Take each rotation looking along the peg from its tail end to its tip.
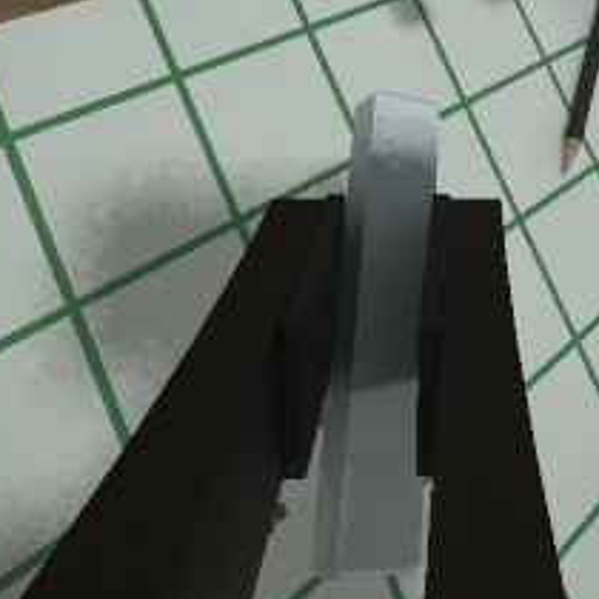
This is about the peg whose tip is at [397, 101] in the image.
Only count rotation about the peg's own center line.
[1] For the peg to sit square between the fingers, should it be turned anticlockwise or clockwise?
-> anticlockwise
